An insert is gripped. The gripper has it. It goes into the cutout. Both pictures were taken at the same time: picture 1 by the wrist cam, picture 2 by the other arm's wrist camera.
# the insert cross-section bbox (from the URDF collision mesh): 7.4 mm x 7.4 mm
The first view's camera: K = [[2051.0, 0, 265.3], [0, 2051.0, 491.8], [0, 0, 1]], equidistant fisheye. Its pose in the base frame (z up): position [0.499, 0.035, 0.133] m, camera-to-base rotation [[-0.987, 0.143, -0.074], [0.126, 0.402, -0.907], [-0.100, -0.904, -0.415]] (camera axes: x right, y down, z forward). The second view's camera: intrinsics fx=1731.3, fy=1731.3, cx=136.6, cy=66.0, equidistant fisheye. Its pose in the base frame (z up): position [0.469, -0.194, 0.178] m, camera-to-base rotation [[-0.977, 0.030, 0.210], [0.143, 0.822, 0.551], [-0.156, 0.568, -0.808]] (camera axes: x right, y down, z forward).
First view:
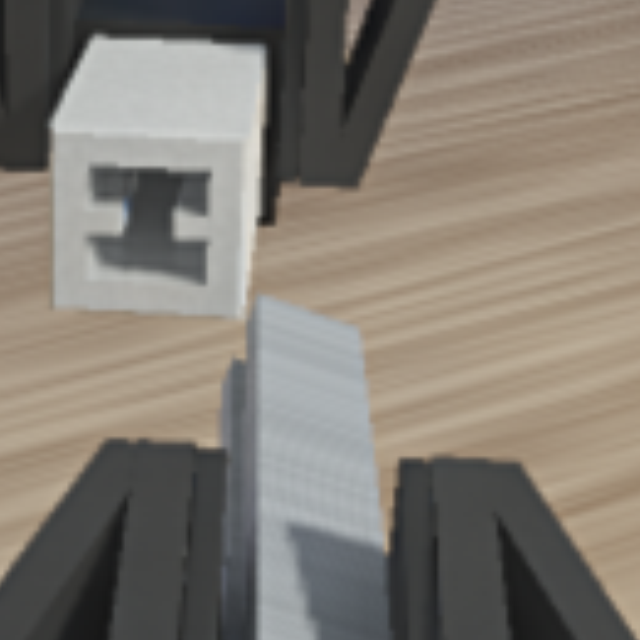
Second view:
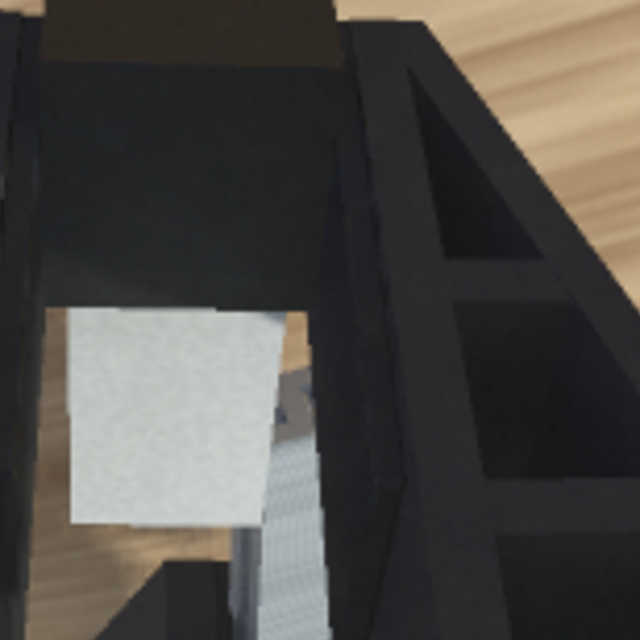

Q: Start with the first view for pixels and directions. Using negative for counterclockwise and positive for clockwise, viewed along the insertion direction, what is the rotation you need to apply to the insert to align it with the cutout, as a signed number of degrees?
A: -18°

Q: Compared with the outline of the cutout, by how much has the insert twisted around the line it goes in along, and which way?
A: Clockwise, 18°.

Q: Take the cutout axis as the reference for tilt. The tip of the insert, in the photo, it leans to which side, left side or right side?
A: left

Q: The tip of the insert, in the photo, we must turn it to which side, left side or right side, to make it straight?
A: right

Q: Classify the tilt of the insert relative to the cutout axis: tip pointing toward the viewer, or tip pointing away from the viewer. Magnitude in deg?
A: 0°

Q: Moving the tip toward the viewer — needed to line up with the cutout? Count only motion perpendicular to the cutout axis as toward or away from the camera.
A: yes

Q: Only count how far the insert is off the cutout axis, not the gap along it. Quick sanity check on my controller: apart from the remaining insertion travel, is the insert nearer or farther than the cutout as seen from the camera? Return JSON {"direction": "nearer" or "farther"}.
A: {"direction": "farther"}
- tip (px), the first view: (289, 355)
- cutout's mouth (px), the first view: (147, 225)
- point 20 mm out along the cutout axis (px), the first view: (115, 338)
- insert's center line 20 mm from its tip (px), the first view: (294, 490)
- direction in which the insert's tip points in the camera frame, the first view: [0.00, -0.46, 0.89]
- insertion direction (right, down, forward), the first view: [0.04, -0.46, 0.89]
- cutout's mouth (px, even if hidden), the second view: (165, 456)
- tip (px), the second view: (294, 404)
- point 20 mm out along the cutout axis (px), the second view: (157, 607)
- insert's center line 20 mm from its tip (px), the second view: (284, 551)
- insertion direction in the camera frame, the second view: [0.02, -0.79, -0.61]
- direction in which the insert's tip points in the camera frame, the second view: [-0.02, -0.79, -0.61]
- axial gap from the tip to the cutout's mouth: 3 mm
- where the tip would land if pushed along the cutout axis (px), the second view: (297, 380)
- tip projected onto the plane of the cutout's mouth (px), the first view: (291, 339)
